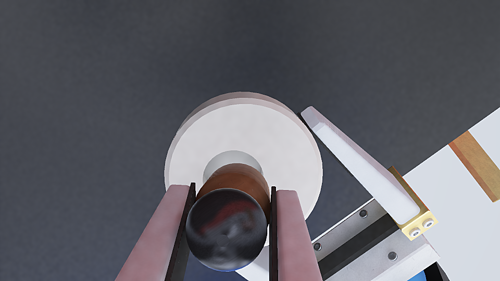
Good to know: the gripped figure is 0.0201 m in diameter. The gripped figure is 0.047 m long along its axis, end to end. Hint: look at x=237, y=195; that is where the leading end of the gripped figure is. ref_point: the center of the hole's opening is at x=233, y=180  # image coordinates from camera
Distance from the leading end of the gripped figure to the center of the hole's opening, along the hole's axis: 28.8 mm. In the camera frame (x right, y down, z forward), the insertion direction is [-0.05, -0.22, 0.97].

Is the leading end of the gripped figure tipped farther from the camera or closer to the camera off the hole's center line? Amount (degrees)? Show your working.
Leading end at x=237, y=195
30 mm back along its center line: x=229, y=219
If it were straight, that would be at x=239, y=238
The difference has a component of 18.5 px closer to the camera
At about 3.88 px/mm, that's 18.5 / 3.88 = 4.8 mm
Its rear end leans asin(4.8 / 30) = 9° that way, so its leading end points farther from the camera
Answer: 9° farther
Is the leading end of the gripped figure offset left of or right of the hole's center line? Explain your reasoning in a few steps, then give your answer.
Leading end at x=237, y=195, hole at x=233, y=180
Gap along the axis ≈ 28.8 mm
Pushed straight in, it lands at x=235, y=168
Its miss has a component of 2.5 px right
Scale that way ≈ 2.72 px/mm
Offset = 2.5 / 2.72 = 0.9 mm
Answer: Right
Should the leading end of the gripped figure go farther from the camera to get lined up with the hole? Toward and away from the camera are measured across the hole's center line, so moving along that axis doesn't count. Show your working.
Leading end at x=237, y=195, hole at x=233, y=180
Gap along the axis ≈ 28.8 mm
Pushed straight in, it lands at x=235, y=168
Its miss has a component of 11.3 px closer to the camera
Scale that way ≈ 2.6 px/mm
Offset = 11.3 / 2.6 = 4.3 mm
Answer: Yes
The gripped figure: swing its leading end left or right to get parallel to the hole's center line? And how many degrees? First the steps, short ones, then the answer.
Leading end at x=237, y=195
30 mm back along its center line: x=229, y=219
If it were straight, that would be at x=239, y=238
The difference has a component of 9.1 px left
At about 4.18 px/mm, that's 9.1 / 4.18 = 2.2 mm
Its rear end leans asin(2.2 / 30) = 4° that way, so its leading end points right
Answer: 4° left
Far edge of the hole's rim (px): x=235, y=208
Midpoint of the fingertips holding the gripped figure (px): x=233, y=203
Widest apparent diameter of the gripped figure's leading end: 62 px
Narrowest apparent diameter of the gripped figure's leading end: 61 px
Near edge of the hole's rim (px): x=231, y=150
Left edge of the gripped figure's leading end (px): x=205, y=196
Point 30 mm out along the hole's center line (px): x=234, y=210
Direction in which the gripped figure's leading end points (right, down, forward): [0.03, -0.07, 1.00]
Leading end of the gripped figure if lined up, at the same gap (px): x=234, y=209
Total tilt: 10°
